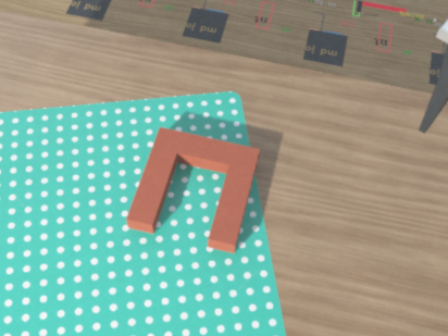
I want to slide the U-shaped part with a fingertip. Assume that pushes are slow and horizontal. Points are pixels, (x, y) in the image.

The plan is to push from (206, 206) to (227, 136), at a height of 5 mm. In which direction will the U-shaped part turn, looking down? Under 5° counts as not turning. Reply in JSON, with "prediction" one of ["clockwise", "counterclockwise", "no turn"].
{"prediction": "counterclockwise"}
